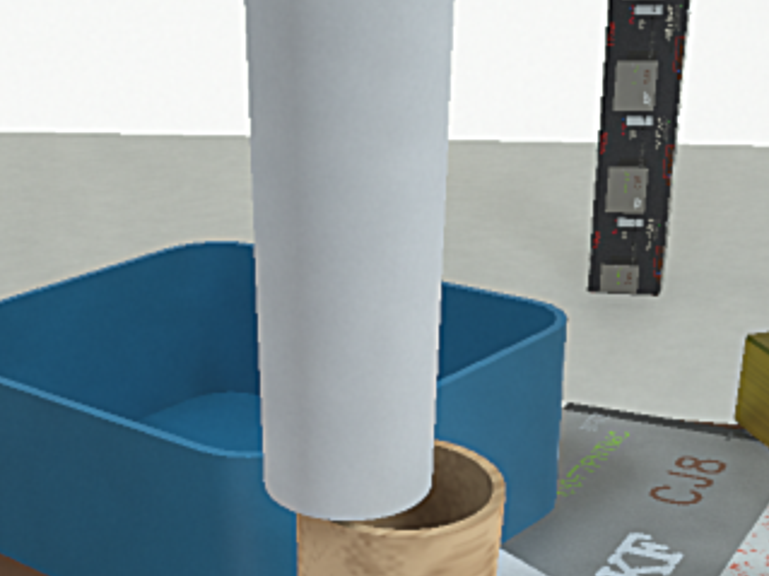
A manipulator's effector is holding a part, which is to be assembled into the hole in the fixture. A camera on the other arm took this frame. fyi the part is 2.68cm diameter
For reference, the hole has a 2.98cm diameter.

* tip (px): x=347, y=478
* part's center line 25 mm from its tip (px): x=348, y=327
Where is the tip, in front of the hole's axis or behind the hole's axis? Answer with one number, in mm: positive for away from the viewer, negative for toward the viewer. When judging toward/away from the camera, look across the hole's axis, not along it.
-2
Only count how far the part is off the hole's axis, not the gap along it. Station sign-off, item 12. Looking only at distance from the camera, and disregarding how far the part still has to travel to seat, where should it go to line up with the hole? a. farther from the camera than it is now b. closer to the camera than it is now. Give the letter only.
a
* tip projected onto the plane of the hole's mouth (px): x=347, y=486
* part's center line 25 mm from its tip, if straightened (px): x=351, y=327
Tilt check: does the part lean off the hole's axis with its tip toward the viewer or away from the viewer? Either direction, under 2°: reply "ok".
ok
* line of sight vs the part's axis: 62°
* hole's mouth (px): x=400, y=482
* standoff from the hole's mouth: 1 mm
